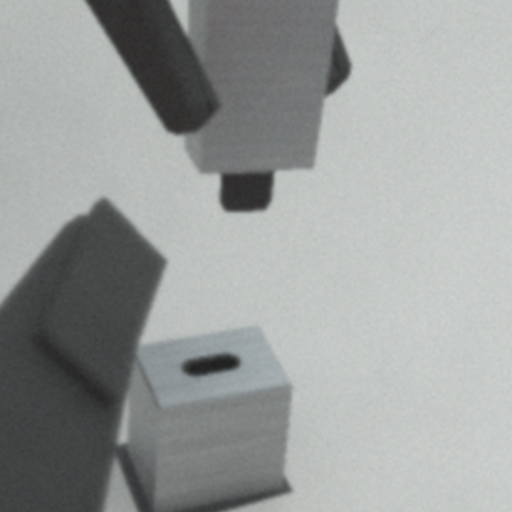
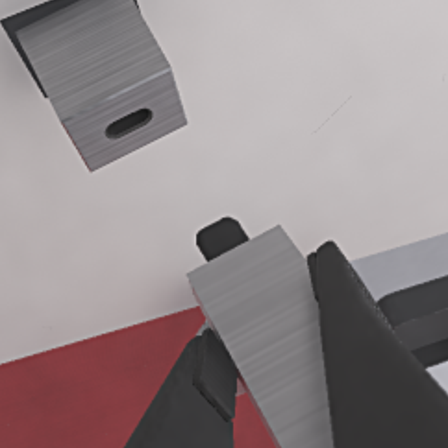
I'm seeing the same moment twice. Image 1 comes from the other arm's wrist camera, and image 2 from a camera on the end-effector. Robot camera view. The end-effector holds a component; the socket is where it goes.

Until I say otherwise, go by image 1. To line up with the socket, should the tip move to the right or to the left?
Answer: left

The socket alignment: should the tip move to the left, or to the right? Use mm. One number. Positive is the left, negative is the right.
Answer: 4

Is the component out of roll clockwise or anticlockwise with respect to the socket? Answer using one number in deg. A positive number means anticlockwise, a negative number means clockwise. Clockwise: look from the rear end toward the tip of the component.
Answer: -2.5

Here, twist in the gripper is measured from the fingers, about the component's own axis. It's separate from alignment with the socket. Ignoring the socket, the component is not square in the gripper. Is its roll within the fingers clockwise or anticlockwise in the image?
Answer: Clockwise

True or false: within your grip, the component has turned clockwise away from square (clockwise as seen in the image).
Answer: True

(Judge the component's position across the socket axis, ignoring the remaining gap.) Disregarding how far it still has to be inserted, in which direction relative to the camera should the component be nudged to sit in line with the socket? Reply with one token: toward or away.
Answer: toward

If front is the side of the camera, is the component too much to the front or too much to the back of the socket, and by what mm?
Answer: Too much to the back, 3 mm.

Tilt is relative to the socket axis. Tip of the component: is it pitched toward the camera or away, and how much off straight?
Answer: Toward, 6.2°
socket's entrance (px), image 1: (211,364)
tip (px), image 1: (245,208)
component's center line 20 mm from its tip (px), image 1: (254,95)
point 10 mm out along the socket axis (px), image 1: (214,317)
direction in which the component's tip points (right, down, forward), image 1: [-0.14, 0.91, 0.38]
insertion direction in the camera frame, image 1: [-0.14, 0.87, 0.48]
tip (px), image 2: (213,227)
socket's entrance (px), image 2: (129,124)
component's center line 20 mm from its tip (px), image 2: (266,309)
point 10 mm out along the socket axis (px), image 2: (149,162)
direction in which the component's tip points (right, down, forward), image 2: [-0.48, -0.81, 0.34]
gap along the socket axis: 30 mm
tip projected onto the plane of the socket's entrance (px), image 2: (147,107)
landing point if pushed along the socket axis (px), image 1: (234,353)
